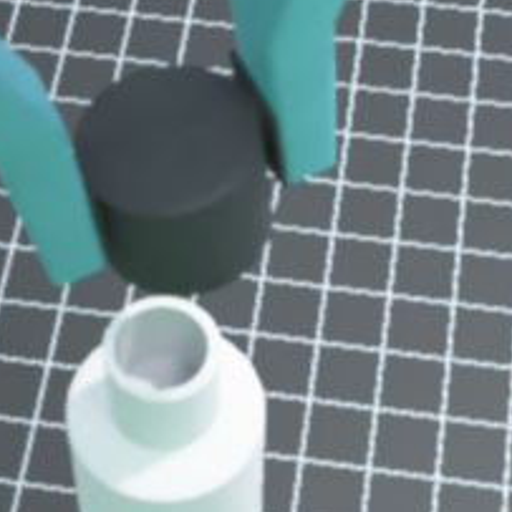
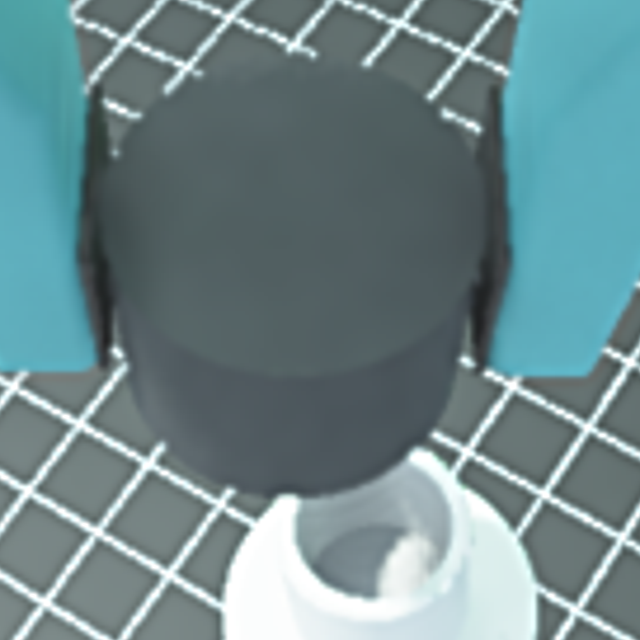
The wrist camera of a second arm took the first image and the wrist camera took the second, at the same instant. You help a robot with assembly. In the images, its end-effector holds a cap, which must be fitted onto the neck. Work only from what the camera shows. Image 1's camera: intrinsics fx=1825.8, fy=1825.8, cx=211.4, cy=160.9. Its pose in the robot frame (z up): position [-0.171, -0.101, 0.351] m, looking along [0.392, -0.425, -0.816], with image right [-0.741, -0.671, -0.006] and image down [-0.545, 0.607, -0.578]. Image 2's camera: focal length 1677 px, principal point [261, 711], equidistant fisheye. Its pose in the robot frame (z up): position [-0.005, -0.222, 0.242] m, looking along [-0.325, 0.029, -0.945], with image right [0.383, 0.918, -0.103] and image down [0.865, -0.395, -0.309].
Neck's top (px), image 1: [161, 347]
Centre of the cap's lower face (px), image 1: [185, 222]
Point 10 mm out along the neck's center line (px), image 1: [159, 315]
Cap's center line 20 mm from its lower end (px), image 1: [167, 140]
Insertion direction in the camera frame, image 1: [0.01, 0.58, 0.82]
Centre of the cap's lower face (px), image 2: [291, 348]
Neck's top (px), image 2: [372, 525]
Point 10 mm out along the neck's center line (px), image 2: [367, 479]
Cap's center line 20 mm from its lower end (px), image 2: [293, 209]
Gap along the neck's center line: 33.2 mm
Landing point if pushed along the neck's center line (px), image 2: [321, 525]
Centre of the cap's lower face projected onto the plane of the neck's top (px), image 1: [189, 336]
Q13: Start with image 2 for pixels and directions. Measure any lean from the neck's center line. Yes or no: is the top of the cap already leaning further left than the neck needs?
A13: no
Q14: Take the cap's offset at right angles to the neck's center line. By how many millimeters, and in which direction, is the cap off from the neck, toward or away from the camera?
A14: 0.7 mm away from the camera
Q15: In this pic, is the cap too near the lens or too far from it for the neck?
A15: Too far
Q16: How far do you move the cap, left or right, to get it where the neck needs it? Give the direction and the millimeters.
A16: 4.8 mm right
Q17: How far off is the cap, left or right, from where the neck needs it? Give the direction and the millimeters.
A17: 4.8 mm left
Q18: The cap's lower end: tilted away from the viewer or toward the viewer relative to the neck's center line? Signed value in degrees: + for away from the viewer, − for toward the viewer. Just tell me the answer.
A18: 3
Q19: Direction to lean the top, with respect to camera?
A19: Away from the camera.
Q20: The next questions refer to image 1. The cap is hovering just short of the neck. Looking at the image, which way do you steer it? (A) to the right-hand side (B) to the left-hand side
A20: B
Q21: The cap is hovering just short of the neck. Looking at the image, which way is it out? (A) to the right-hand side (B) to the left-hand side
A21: A
